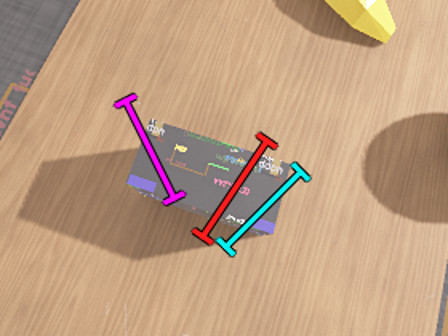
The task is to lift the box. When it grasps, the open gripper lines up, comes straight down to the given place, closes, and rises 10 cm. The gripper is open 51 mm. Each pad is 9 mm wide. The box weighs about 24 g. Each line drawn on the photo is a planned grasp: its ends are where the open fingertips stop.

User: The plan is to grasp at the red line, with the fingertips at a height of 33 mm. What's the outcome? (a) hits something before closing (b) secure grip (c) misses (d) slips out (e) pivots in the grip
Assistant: b
